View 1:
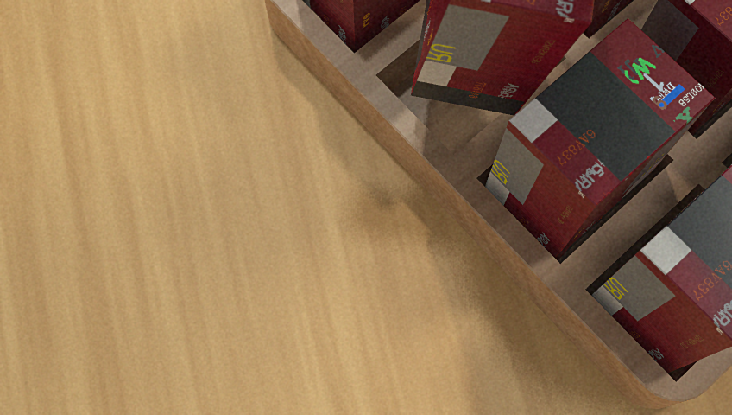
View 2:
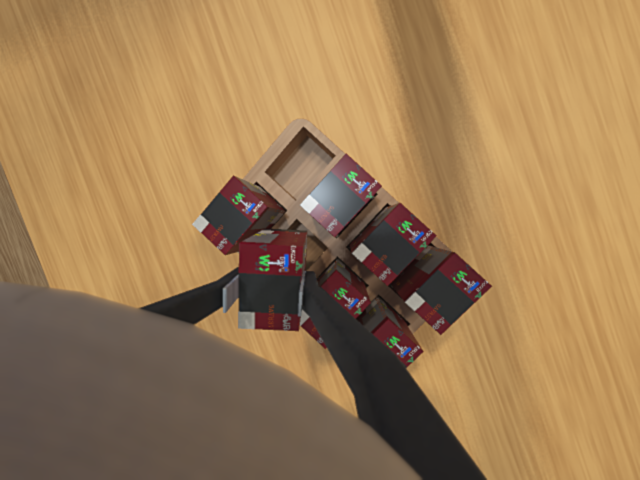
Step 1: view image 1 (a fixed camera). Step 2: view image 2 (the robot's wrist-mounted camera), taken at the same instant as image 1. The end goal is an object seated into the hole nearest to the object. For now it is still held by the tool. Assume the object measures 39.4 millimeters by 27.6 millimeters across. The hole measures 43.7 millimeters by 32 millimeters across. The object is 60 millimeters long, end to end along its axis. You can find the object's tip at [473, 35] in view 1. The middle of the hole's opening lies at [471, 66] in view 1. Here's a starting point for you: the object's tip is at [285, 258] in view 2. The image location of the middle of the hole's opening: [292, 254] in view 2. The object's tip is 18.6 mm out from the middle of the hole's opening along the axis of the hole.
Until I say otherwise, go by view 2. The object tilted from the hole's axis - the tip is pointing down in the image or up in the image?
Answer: Up

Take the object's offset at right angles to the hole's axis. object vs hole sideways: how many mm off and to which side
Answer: 1.2 mm, left

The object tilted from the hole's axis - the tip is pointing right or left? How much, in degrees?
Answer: 6 degrees left

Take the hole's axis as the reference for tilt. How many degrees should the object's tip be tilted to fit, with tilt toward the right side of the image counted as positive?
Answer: 6°

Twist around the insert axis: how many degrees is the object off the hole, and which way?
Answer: 39°, counterclockwise

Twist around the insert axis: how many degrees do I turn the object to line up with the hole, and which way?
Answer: 39°, clockwise

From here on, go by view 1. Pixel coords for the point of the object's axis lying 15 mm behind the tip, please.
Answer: [486, 12]

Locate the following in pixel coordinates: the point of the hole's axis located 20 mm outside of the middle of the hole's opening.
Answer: [478, 32]

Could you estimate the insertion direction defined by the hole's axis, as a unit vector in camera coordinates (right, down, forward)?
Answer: [0.01, 0.30, 0.95]

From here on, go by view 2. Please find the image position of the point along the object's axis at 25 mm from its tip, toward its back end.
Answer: [280, 267]

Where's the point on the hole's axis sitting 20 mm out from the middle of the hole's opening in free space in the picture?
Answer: [287, 258]

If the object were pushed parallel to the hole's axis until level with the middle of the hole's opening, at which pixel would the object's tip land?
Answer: [291, 254]

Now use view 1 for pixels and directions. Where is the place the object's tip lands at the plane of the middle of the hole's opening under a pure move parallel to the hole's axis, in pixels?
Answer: [466, 67]

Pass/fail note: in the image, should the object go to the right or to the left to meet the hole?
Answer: To the right

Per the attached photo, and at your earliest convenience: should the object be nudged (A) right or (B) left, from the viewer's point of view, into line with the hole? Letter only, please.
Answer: A

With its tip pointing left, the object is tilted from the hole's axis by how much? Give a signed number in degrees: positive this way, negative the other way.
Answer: +7
